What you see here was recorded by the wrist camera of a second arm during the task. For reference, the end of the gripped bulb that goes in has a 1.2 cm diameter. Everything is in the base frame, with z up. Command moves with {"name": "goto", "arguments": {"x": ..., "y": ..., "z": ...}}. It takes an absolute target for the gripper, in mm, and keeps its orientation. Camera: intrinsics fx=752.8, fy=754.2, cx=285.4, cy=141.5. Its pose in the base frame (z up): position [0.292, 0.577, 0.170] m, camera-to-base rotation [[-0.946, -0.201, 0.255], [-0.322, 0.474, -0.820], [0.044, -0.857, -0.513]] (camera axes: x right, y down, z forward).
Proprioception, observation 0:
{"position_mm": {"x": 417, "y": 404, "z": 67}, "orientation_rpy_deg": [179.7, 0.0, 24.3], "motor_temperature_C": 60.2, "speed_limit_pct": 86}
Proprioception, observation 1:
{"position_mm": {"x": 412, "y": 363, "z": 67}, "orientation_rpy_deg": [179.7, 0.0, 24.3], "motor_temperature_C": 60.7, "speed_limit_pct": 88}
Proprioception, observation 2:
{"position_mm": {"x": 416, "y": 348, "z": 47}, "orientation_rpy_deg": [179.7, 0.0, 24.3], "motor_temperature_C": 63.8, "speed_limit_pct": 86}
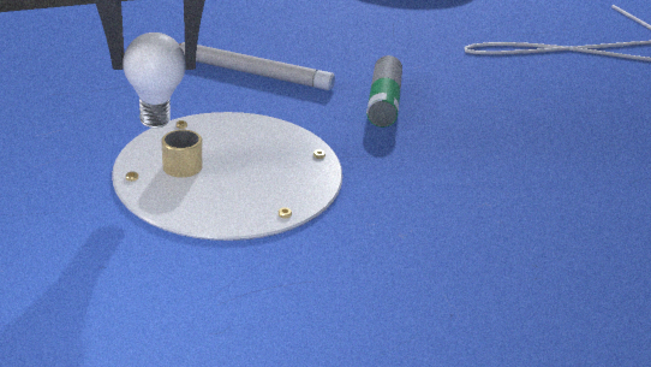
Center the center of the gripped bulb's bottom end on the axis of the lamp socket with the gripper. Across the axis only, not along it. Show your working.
Now at {"x": 416, "y": 348, "z": 47}
Move by {"x": -11, "y": -2, "z": 0}
x: 416 - 11 = 405
y: 348 - 2 = 346
z: 47 + 0 = 47
Final answer: {"name": "goto", "arguments": {"x": 405, "y": 346, "z": 47}}

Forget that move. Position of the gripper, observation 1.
{"x": 412, "y": 363, "z": 67}
